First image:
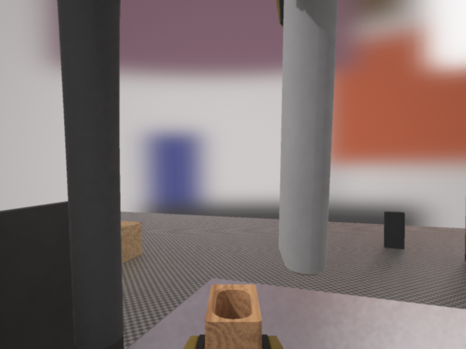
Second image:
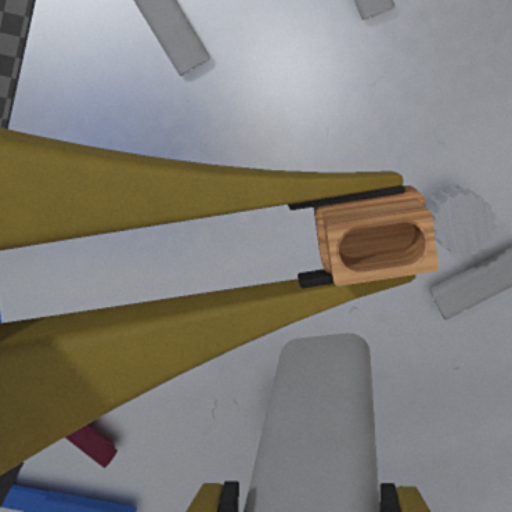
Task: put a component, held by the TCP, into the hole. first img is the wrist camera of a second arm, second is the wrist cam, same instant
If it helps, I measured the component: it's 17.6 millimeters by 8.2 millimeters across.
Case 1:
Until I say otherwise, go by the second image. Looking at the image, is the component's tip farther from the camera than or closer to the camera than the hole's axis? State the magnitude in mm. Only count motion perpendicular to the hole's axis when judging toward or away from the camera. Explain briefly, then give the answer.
The second image: tip at [324, 354], hole at [383, 248]
The first image: tip at [300, 258], hole at [233, 300]
Let g be the gap along the axis, d the offset away from the second image's camera, and s the offset to the right in the second image
s ≈ -18.5 mm
In the second image it looks 11.7 mm out along the axis: 0.28 g + 0.94 d + 0.19 s = 11.7
In the first image it looks 8.6 mm out along the axis: 0.91 g + 0.08 d + 0.4 s = 8.6
Solving: g = 16.6 mm, d = 11.2 mm
Final answer: farther, 11.2 mm
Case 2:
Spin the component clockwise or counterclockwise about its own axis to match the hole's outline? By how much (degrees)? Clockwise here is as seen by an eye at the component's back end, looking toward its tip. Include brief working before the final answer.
Across its tip, its midline runs from [284, 359] to [366, 350]
Matched to the hole, that would run from [284, 359] to [366, 350]
So it's rolled about 0°
Final answer: 0°
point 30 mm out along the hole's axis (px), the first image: [233, 190]
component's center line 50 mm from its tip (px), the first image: [308, 16]
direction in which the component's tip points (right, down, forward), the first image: [0.00, 0.99, 0.15]
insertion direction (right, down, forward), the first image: [0.00, 1.00, 0.04]
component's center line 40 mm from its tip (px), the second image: [315, 468]
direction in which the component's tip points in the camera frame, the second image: [0.06, -0.07, 1.00]
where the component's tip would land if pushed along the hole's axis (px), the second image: [319, 325]
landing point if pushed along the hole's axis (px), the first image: [299, 331]
